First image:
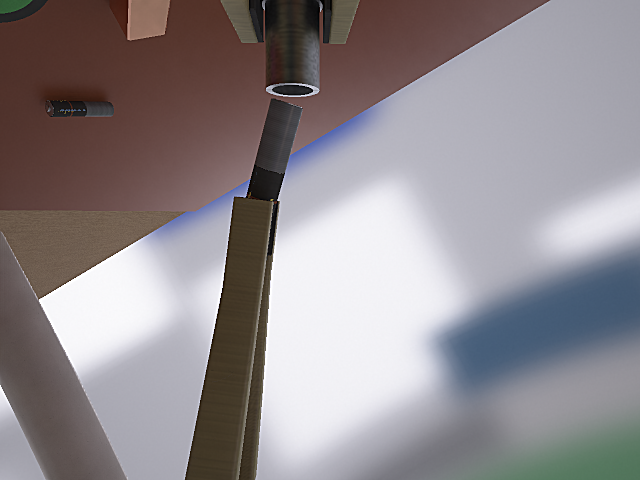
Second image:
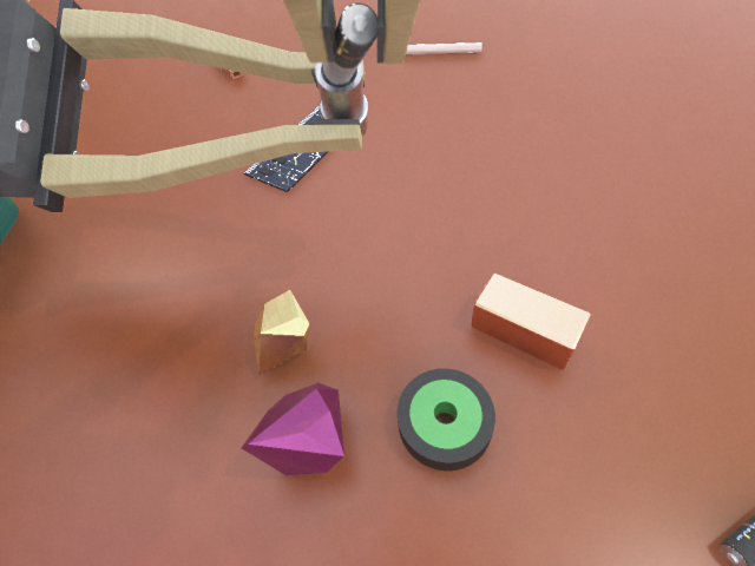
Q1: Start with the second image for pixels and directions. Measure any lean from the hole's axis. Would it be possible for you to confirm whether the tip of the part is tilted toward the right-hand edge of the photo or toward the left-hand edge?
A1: It is tilted toward the left-hand edge.
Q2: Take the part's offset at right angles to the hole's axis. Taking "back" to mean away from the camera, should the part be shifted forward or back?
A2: back
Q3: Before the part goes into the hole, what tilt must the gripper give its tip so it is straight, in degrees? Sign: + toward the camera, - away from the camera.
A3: +19°
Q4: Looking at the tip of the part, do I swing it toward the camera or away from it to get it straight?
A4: Toward
